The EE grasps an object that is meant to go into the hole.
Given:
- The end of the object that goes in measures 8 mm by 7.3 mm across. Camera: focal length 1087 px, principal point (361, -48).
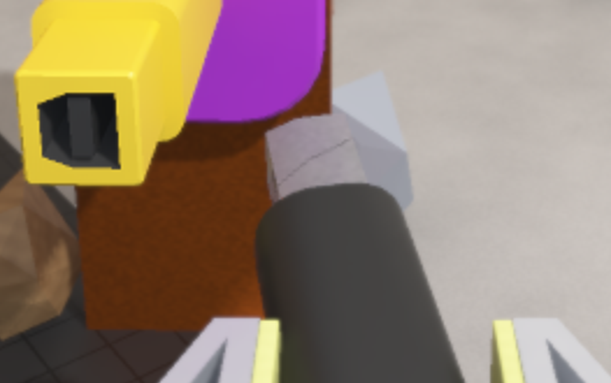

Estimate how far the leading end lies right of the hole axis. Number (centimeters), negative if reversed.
+2.09
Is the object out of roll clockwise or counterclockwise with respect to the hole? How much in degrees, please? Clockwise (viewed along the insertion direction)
Counterclockwise, 0.6 degrees
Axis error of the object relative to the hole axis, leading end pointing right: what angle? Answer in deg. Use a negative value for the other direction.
-14.2
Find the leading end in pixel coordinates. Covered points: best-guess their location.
(304, 150)
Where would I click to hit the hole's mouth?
(78, 131)
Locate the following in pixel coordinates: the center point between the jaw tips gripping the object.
(385, 351)
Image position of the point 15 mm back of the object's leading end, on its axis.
(335, 263)
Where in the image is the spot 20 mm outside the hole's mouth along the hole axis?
(16, 253)
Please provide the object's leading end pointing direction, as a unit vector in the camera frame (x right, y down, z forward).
[-0.21, -0.45, 0.87]
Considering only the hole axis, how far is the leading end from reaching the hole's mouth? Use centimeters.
0.34 cm
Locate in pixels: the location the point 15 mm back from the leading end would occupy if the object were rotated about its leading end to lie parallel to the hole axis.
(295, 243)
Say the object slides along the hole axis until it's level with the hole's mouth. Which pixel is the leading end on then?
(306, 133)
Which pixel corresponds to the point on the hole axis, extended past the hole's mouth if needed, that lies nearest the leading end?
(69, 148)
